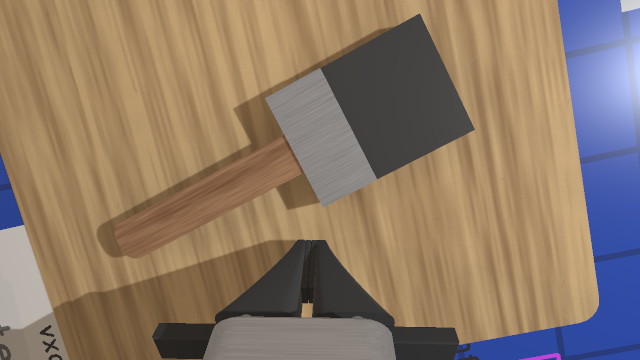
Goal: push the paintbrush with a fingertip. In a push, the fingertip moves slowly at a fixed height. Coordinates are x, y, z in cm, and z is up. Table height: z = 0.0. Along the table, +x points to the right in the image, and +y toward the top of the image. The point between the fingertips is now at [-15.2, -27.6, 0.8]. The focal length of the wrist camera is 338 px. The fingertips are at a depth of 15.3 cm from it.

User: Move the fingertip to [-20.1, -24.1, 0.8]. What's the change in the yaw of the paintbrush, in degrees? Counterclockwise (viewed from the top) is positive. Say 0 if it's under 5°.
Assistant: -18
